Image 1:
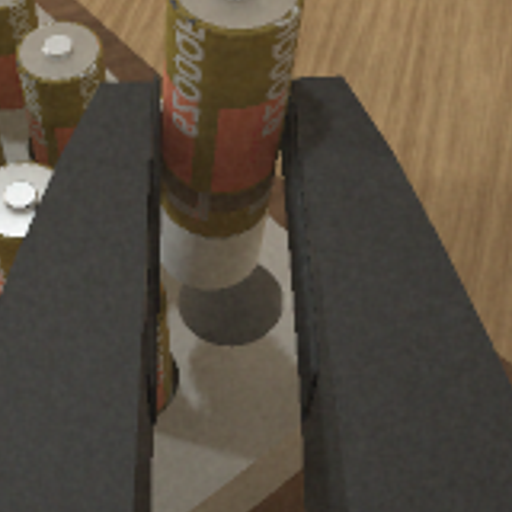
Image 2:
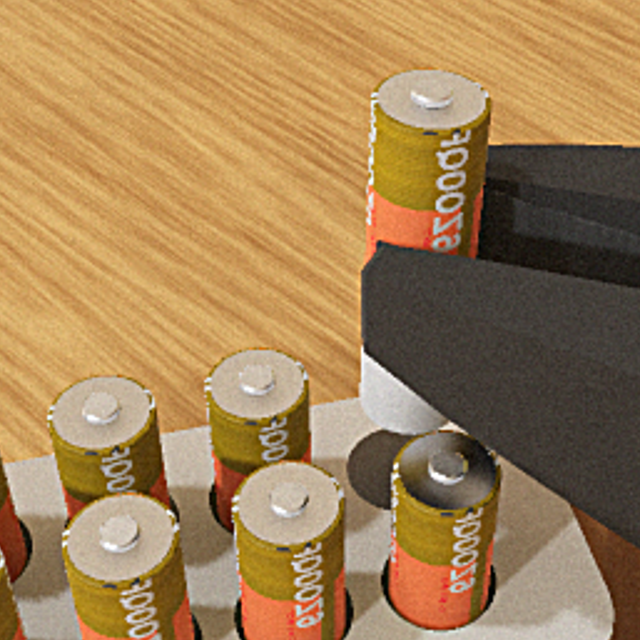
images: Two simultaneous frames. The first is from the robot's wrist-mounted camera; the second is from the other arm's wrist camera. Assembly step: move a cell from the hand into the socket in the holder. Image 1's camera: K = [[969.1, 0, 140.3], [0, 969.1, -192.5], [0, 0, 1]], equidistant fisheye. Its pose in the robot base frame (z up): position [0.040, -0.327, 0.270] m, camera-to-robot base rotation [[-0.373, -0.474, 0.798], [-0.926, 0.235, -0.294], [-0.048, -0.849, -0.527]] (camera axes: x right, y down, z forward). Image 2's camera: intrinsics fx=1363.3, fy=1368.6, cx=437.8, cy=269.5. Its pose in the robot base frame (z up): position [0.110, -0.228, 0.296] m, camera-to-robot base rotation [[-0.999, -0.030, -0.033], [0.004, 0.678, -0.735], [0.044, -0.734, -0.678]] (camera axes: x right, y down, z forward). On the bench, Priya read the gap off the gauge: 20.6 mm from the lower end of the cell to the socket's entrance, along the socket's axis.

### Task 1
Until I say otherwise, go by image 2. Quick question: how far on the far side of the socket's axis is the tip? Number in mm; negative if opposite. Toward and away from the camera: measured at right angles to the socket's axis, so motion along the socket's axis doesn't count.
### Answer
-4.3
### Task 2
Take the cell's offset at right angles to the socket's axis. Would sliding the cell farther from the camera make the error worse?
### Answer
No
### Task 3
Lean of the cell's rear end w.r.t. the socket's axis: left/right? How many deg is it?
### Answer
right, 1 degree
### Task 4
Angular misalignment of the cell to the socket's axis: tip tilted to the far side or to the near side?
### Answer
near side
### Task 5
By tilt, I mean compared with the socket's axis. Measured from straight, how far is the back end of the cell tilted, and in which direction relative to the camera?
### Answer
3°, away from the camera
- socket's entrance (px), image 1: (230, 300)
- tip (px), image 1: (208, 247)
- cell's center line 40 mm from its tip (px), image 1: (229, 52)
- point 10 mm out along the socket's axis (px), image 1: (232, 269)
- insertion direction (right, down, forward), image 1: [0.05, 0.85, 0.53]
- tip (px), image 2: (410, 399)
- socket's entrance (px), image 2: (400, 468)
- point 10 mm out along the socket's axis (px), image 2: (401, 425)
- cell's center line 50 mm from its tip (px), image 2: (431, 98)
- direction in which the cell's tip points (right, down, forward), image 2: [-0.06, 0.77, 0.64]
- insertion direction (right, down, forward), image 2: [-0.04, 0.73, 0.68]
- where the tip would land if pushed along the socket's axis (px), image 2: (406, 490)
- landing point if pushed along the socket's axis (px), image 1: (208, 315)
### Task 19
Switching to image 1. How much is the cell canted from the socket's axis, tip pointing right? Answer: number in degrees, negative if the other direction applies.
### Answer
-3
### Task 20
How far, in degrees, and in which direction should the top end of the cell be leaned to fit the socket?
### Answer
3° to the left
